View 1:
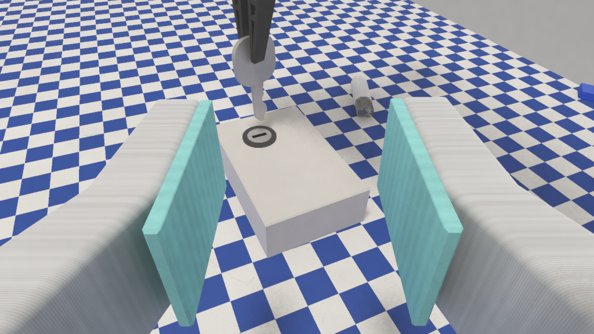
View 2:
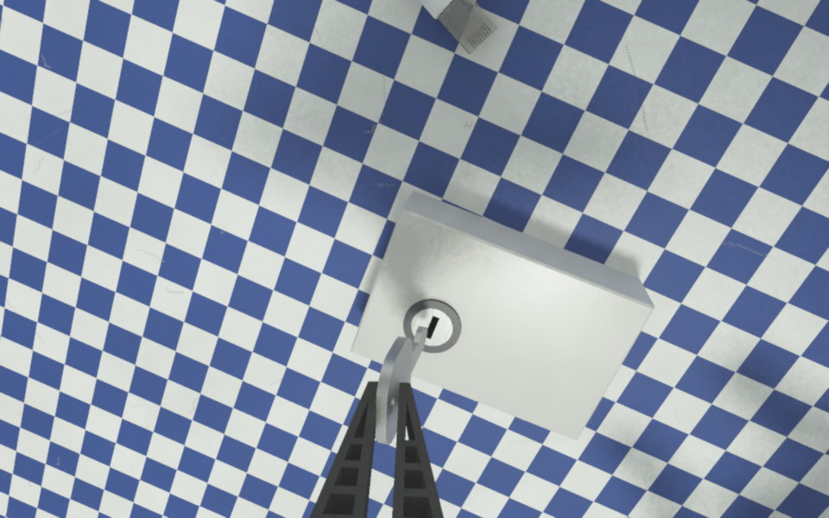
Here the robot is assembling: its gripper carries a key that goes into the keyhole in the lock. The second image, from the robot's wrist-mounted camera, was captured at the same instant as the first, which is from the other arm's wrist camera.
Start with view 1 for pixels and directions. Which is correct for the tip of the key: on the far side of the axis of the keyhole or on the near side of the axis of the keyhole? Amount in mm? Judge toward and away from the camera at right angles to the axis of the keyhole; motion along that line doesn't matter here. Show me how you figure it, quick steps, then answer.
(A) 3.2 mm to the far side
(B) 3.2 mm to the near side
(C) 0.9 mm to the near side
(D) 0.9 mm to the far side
View 1: tip at (261, 119), keyhole at (259, 135)
View 2: tip at (424, 330), keyhole at (431, 327)
Let g be the gap along the axis, d the offset away from view 1's camera, and s the offset to the right in view 1
s ≈ 1.7 mm
In view 1 it looks 9.0 mm out along the axis: 0.81 g + 0.59 d = 9.0
In view 2 it looks -2.1 mm across the axis (right is positive): -0.89 d + 0.45 s = -2.1
Solving: g = 8.8 mm, d = 3.2 mm
Final answer: A
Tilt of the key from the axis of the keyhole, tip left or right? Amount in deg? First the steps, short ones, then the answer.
Tip at (261, 119)
30 mm back along its center line: (256, 70)
If it were straight, that would be at (259, 72)
The difference has a component of 3.1 px left
At about 1.89 px/mm, that's 3.1 / 1.89 = 1.6 mm
Its rear end leans asin(1.6 / 30) = 3° that way, so its tip points right
Final answer: right, 3°
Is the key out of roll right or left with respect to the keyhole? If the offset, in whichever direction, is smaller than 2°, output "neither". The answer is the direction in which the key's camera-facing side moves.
right
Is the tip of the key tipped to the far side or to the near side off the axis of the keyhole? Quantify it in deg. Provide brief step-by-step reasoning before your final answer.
Tip at (261, 119)
30 mm back along its center line: (256, 70)
If it were straight, that would be at (259, 72)
The difference has a component of 2.0 px to the far side
At about 0.88 px/mm, that's 2.0 / 0.88 = 2.3 mm
Its rear end leans asin(2.3 / 30) = 4° that way, so its tip points to the near side
Final answer: near side, 4°
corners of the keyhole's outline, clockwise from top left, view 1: (251, 136), (265, 132), (267, 134), (253, 138)
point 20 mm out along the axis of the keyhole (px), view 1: (257, 106)
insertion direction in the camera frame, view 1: [-0.02, 0.75, 0.66]
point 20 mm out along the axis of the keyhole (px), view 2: (424, 356)
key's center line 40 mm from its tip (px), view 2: (390, 397)
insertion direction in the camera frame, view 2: [0.15, -0.35, 0.93]
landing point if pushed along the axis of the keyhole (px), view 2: (428, 318)
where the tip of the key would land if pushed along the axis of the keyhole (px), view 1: (262, 132)
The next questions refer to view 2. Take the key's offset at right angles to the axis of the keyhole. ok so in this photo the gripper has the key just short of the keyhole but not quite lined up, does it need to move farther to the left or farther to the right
farther to the right
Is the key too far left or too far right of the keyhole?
left
